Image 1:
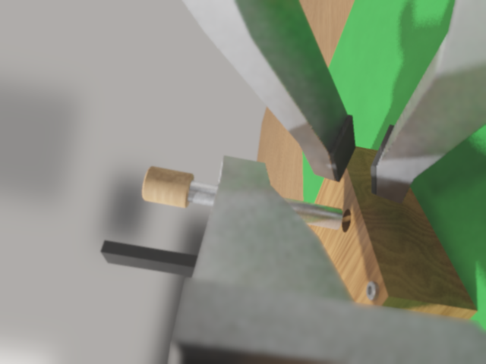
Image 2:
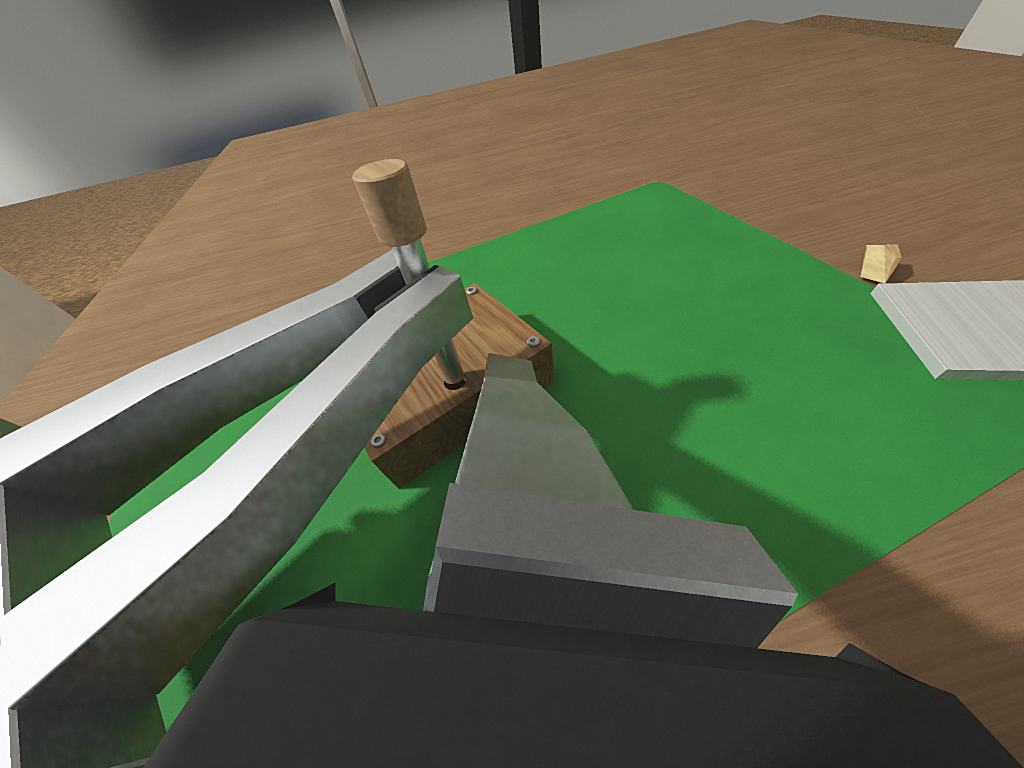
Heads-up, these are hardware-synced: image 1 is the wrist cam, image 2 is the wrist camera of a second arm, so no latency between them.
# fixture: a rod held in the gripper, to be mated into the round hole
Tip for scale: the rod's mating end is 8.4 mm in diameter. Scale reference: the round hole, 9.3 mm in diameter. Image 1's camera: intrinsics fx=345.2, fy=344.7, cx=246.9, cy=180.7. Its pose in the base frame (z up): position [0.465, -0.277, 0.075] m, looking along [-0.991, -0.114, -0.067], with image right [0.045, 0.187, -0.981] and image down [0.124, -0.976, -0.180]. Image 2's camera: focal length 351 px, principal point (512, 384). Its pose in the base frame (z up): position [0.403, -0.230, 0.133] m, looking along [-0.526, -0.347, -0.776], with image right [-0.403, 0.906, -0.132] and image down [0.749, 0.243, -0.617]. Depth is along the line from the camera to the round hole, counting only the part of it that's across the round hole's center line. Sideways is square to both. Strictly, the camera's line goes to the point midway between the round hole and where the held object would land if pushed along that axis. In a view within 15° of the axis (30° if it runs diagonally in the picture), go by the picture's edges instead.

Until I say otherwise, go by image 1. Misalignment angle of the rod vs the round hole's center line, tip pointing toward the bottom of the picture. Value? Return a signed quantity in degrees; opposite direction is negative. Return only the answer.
1

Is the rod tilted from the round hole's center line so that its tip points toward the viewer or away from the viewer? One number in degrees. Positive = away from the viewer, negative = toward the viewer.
-2

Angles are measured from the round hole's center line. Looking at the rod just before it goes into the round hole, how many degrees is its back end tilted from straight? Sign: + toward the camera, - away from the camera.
-2°
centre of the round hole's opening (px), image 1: (346, 220)
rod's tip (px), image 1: (338, 218)
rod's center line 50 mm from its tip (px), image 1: (211, 194)
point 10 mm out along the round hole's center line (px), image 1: (321, 216)
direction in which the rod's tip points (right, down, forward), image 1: [0.98, 0.19, 0.03]
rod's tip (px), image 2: (453, 375)
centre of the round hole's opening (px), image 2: (455, 381)
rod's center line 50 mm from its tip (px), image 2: (413, 262)
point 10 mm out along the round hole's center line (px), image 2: (448, 364)
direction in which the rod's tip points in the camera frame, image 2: [0.11, 0.65, 0.75]
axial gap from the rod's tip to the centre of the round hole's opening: 3.0 mm
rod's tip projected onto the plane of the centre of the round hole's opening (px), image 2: (455, 380)
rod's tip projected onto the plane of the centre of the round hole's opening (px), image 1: (346, 220)

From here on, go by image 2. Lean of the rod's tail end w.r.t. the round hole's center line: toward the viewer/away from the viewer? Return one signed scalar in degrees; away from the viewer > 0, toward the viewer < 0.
2

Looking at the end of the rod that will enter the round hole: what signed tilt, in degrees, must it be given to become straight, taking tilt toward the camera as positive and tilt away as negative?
-2°

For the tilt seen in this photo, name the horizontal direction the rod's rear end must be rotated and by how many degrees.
Left, 2°

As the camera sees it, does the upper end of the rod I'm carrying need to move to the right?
No
